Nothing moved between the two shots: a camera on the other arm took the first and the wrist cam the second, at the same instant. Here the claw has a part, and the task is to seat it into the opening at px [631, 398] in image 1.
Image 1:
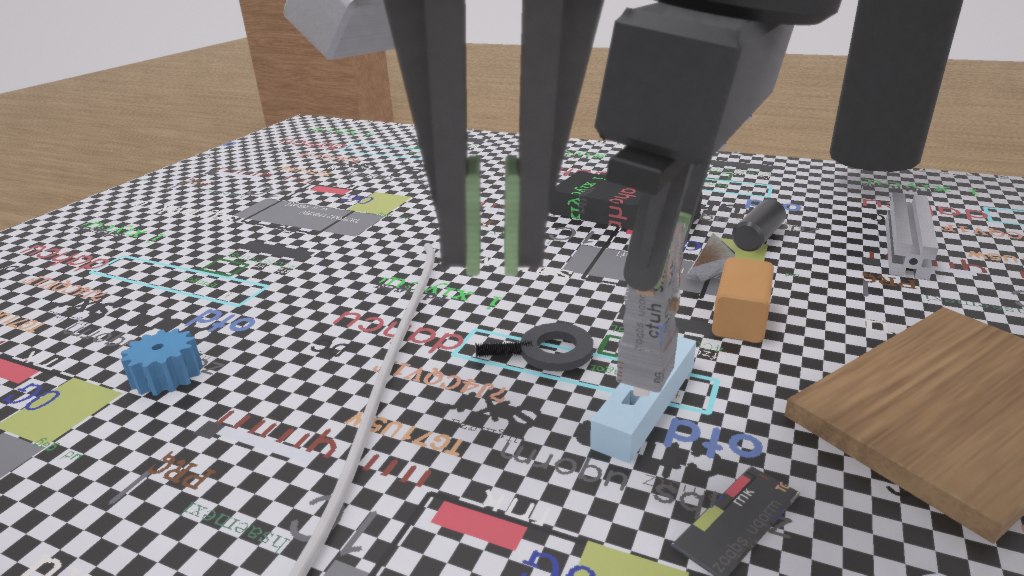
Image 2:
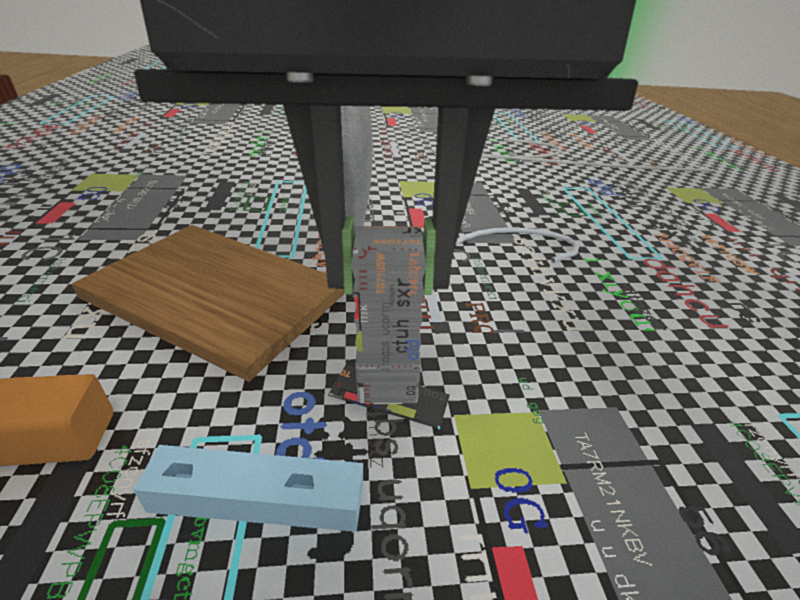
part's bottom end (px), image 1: (644, 389)
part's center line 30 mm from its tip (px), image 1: (650, 314)
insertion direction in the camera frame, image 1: [0.04, 0.88, 0.48]
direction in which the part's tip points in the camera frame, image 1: [0.02, 0.89, 0.45]
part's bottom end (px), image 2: (387, 398)
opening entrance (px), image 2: (300, 481)
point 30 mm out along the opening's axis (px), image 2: (293, 426)
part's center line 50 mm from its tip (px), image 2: (388, 271)
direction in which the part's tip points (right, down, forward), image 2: [-0.02, 0.80, 0.61]
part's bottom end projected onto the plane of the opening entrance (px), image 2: (384, 449)
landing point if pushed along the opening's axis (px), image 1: (639, 451)
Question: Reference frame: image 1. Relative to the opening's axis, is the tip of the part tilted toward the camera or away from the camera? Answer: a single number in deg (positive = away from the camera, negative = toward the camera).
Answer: -2.3
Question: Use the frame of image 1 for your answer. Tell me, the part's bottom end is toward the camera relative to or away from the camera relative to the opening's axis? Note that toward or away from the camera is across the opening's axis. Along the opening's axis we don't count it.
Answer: toward
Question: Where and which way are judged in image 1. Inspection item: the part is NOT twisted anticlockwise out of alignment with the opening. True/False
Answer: False
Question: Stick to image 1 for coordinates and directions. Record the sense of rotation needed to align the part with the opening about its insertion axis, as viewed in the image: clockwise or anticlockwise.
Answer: clockwise
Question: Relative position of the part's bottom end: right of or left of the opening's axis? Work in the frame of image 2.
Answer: right
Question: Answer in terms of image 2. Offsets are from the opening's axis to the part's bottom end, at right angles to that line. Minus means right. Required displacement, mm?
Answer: 29.6 mm
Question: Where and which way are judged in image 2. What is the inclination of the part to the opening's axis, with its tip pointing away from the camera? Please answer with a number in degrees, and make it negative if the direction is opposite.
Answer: -0.4
